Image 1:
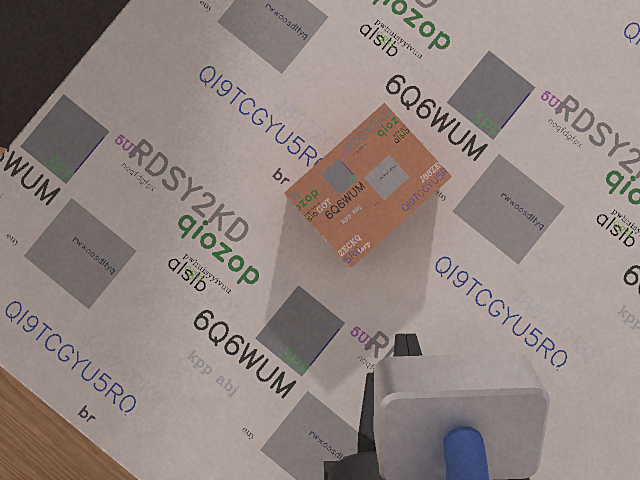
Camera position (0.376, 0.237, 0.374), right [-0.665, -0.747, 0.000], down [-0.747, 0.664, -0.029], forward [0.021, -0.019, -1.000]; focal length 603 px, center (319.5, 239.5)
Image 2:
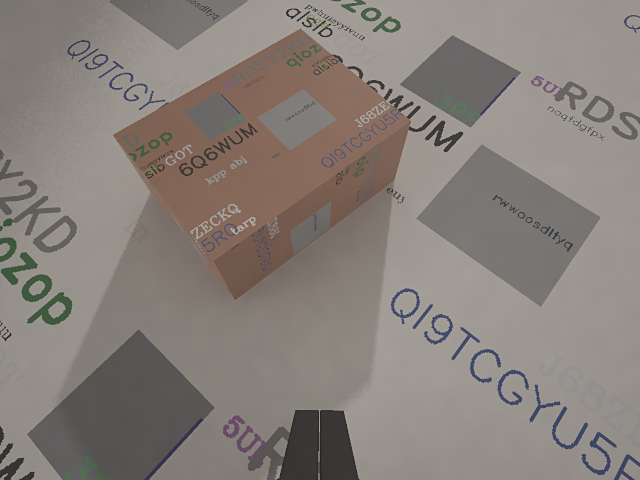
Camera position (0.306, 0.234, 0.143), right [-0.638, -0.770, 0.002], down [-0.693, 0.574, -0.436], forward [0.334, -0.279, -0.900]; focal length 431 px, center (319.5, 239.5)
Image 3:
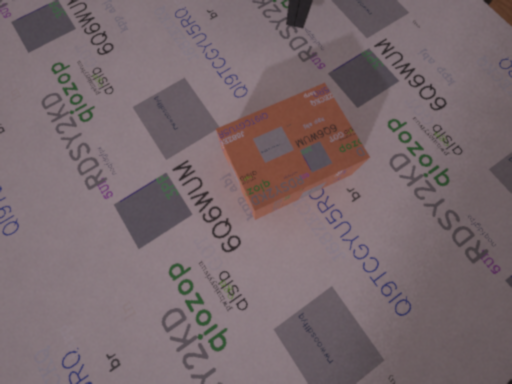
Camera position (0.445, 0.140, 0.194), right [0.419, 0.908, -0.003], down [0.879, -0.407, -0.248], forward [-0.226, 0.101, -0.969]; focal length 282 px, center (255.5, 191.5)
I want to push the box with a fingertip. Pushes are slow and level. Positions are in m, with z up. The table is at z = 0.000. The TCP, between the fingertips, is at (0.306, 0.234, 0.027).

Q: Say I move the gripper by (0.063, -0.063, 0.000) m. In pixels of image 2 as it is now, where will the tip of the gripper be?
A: (344, 150)

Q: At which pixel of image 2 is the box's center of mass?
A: (268, 160)

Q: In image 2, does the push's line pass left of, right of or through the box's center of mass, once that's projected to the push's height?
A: Right of it

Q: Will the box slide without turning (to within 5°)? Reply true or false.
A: false
